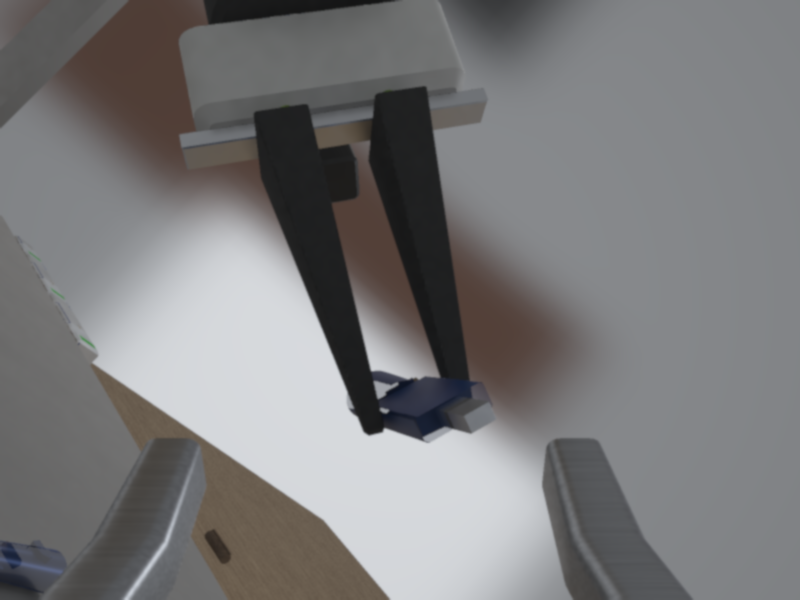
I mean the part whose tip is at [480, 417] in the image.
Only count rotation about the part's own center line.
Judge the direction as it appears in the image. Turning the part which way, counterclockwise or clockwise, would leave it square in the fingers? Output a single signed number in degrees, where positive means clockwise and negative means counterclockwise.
+14

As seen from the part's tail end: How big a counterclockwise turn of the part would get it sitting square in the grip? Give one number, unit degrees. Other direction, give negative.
+14

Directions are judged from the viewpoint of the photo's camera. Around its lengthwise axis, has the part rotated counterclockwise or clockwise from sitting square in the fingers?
counterclockwise

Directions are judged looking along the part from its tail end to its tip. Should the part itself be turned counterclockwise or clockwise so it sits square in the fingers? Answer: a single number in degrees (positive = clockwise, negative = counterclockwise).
-14
